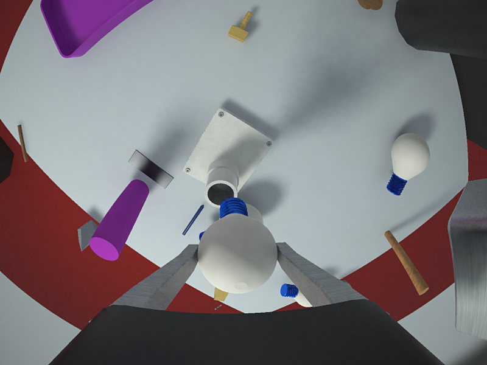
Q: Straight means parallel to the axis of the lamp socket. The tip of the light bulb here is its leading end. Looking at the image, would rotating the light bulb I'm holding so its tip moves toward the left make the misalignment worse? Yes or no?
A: Yes
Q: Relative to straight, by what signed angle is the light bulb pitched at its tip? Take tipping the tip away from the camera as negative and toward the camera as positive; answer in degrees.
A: -2.7°
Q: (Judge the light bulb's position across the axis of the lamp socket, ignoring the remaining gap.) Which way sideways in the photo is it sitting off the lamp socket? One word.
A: right
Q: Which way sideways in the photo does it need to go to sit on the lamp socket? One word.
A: left
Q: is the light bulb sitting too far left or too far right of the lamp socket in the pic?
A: too far right
